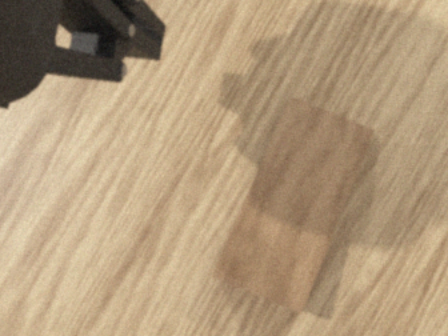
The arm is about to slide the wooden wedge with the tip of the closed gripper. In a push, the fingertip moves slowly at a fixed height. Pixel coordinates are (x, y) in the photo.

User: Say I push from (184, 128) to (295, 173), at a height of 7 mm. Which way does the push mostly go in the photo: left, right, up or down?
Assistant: right

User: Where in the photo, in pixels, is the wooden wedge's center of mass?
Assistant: (286, 224)

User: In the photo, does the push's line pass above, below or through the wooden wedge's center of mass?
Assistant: Above it

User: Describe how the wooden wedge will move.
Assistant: It slides, and turns clockwise by about 30° (seen from above).
